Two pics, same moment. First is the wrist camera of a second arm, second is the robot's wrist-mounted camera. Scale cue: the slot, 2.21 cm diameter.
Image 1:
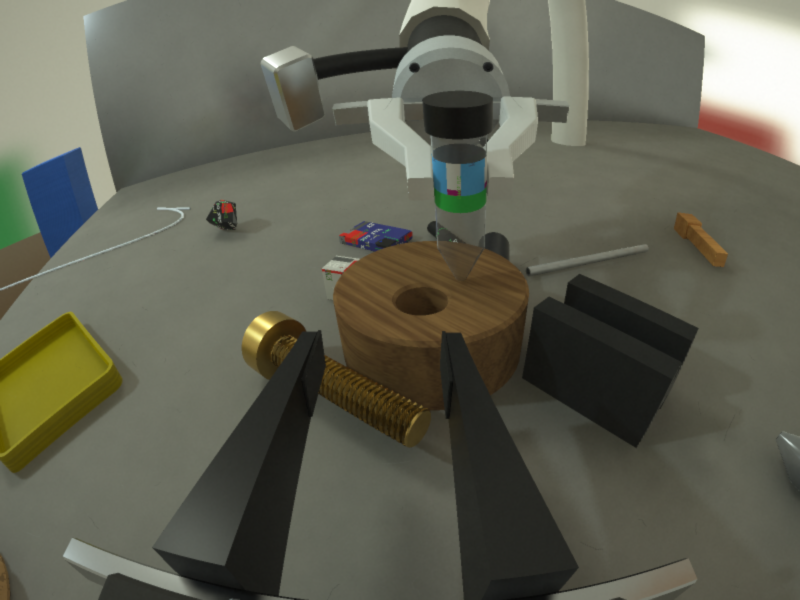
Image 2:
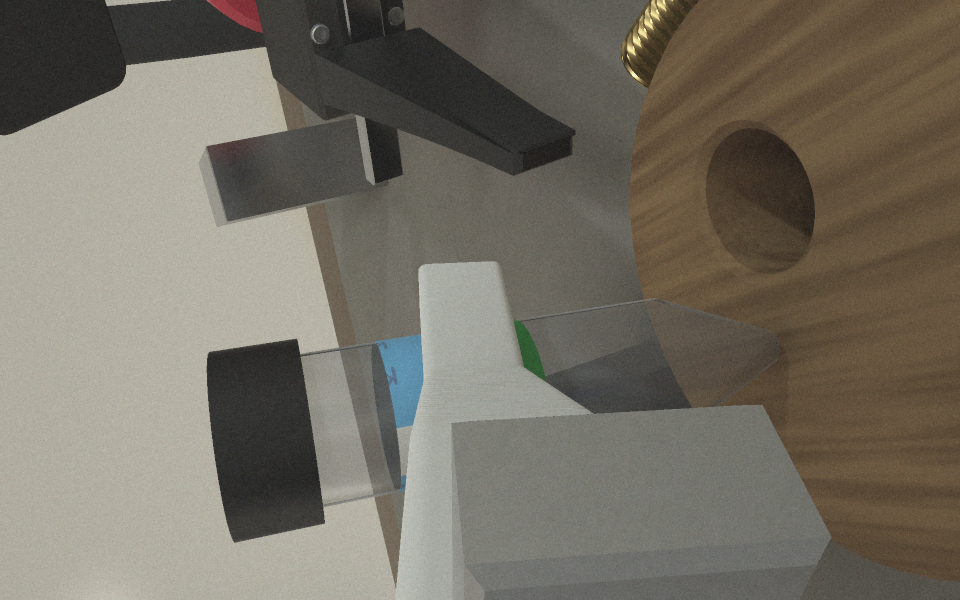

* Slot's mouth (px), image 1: (421, 298)
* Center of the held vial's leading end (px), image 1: (461, 277)
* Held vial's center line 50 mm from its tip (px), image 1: (459, 174)
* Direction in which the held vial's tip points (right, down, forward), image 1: [0.08, 0.73, 0.68]
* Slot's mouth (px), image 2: (748, 204)
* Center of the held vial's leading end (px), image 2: (769, 346)
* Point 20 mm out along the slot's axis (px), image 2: (638, 236)
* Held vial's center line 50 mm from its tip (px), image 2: (447, 404)
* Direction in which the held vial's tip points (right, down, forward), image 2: [0.96, -0.14, 0.25]
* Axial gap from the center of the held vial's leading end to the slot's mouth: 2.1 mm
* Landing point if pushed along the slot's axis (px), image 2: (780, 342)
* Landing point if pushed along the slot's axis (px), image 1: (461, 281)
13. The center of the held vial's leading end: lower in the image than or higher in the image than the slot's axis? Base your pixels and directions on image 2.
Lower
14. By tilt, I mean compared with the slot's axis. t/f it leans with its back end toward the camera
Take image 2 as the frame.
false
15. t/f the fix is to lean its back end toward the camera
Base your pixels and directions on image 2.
true
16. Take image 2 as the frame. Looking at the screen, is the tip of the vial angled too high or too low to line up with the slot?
Too low
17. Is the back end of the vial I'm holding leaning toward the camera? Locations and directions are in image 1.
Yes.
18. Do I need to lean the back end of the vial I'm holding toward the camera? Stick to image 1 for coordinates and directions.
No.
